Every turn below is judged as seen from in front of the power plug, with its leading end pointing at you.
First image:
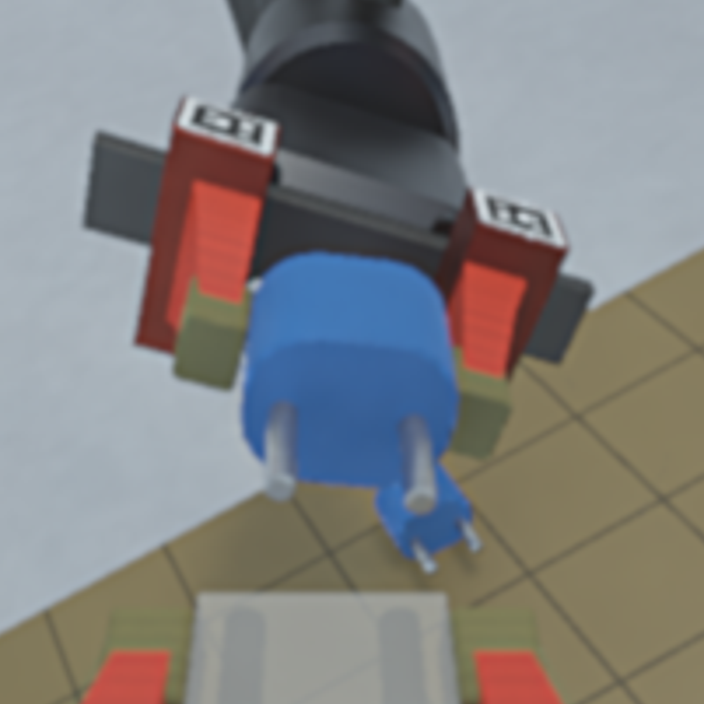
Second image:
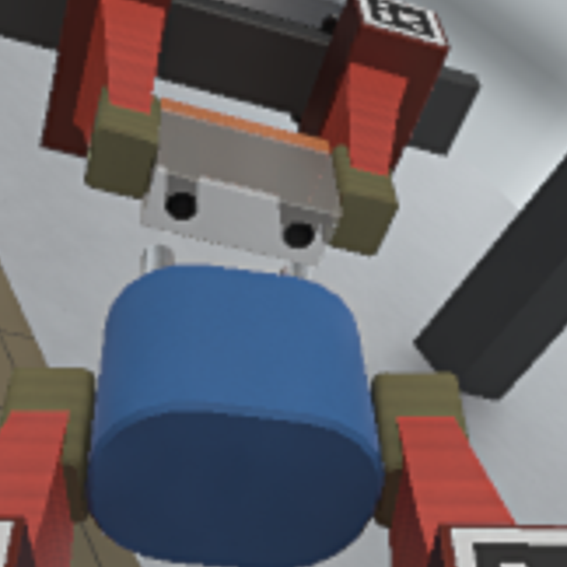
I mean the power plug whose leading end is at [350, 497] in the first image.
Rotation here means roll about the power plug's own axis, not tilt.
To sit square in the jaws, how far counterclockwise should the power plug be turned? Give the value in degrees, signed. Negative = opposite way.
-9
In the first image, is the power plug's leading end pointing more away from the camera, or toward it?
Toward
